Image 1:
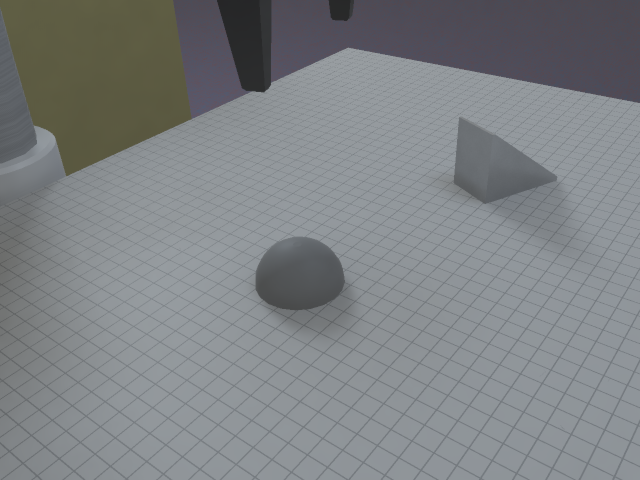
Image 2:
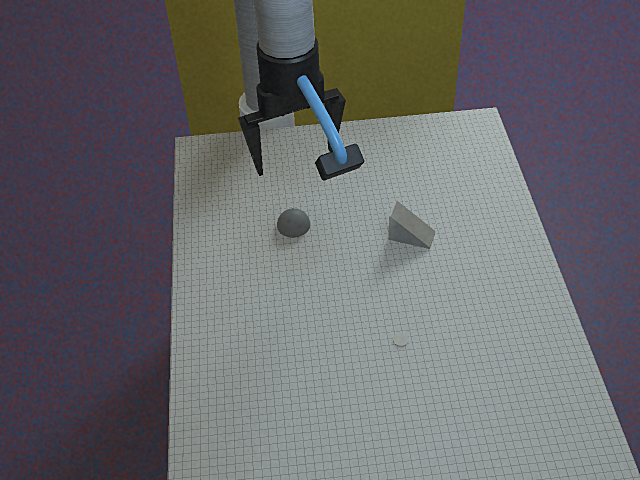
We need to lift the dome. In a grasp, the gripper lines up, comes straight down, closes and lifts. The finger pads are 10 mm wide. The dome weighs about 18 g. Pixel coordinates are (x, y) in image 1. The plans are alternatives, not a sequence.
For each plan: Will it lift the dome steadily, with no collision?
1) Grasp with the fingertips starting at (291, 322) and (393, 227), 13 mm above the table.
No.
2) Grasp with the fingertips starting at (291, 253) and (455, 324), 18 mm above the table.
No.
